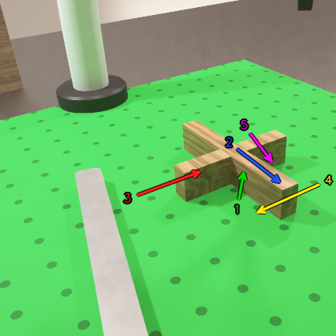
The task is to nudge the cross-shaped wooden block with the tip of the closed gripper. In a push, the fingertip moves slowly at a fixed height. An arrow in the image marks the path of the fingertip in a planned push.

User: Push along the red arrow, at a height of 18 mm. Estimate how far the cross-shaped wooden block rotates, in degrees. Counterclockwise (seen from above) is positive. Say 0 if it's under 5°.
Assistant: 0
